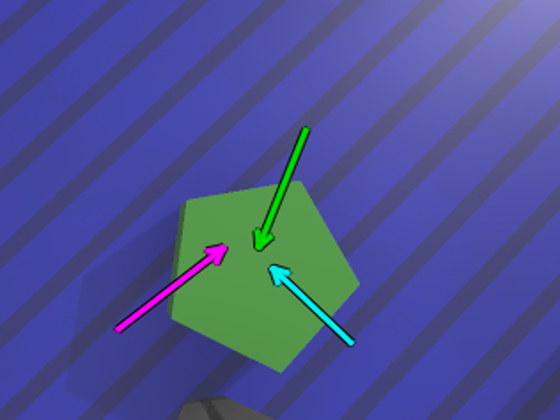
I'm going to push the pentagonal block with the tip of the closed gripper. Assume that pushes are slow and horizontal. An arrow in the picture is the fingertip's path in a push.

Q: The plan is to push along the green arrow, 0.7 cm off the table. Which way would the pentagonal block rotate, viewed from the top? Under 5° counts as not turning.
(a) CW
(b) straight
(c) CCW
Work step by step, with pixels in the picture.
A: The push goes from [306, 129] to [258, 247].
In the picture, it goes mostly down.
The center of mass is at [252, 268].
The push's line passes through the center of mass.
Pushing down, through the center of mass, slides it with almost no turn.
Answer: b
